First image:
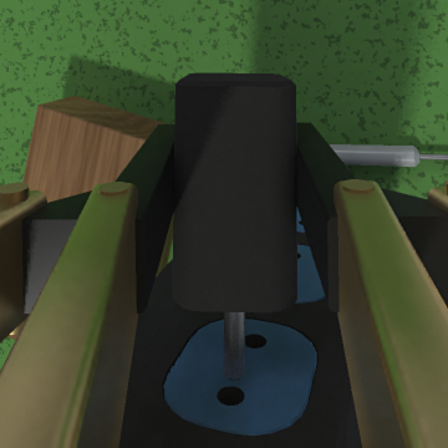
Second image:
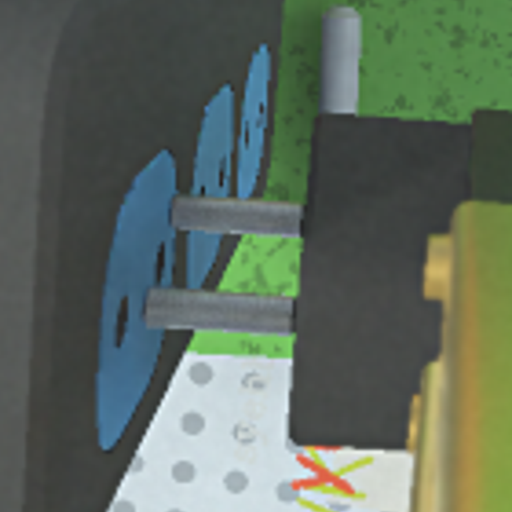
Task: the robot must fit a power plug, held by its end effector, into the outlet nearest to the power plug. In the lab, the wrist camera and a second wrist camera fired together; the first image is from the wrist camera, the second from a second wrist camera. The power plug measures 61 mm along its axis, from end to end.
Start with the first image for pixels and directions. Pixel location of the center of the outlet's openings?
[243, 366]
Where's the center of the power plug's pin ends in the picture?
[233, 350]
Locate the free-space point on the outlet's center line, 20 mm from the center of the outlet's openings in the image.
[243, 272]
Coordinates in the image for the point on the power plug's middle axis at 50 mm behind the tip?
[235, 122]
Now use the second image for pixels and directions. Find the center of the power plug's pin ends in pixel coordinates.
[158, 255]
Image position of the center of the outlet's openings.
[142, 291]
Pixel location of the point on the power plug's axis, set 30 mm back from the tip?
[414, 273]
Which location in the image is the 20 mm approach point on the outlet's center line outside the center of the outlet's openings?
[317, 308]
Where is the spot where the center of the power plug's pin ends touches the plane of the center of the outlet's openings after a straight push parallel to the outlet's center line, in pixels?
[150, 254]
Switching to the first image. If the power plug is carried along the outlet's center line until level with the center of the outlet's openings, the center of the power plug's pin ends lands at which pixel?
[233, 354]
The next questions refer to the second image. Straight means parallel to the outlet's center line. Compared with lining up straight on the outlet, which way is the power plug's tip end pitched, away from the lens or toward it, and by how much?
Toward the lens, 3°
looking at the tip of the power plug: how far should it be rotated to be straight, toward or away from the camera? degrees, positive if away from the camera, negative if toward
+3°
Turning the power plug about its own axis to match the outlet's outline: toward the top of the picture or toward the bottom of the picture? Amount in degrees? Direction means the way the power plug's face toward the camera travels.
Up, 17°
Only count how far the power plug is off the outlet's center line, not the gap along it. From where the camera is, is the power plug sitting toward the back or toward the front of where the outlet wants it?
back
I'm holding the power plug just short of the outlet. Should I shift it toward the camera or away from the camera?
I should shift it toward the camera.
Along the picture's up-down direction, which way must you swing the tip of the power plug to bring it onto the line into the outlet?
Upward
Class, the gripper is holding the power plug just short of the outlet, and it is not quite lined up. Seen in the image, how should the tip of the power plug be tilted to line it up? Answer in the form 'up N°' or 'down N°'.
up 2°
